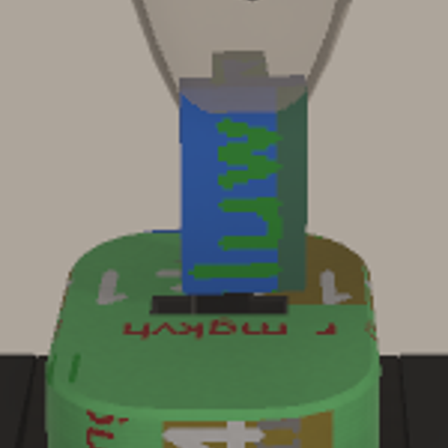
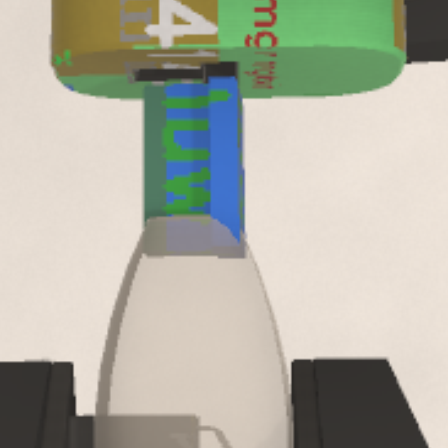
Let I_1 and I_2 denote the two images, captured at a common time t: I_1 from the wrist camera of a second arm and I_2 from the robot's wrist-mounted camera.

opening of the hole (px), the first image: (220, 288)
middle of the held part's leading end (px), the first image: (241, 270)
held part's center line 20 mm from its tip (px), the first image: (240, 23)
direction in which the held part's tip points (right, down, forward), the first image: [0.00, 0.98, 0.19]
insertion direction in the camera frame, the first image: [0.00, 0.98, 0.19]
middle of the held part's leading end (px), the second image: (192, 88)
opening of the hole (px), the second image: (186, 74)
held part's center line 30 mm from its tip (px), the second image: (195, 397)
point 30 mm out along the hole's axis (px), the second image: (189, 379)
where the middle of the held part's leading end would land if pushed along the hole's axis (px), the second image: (192, 70)
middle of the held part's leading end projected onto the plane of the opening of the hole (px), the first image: (241, 291)
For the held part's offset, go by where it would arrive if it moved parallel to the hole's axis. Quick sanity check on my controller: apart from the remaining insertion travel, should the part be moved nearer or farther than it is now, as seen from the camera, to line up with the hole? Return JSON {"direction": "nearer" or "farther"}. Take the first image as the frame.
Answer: {"direction": "farther"}
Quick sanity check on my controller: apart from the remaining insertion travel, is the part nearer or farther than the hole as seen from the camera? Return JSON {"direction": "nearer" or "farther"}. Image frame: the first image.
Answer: {"direction": "nearer"}
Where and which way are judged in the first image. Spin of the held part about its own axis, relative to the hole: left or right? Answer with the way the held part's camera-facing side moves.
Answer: right
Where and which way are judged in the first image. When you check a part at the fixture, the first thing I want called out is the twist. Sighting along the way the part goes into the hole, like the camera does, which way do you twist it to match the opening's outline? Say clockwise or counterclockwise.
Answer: clockwise
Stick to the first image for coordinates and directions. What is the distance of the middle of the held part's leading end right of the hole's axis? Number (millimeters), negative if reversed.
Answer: 2
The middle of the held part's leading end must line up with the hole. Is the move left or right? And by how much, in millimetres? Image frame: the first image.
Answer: left, 2 mm
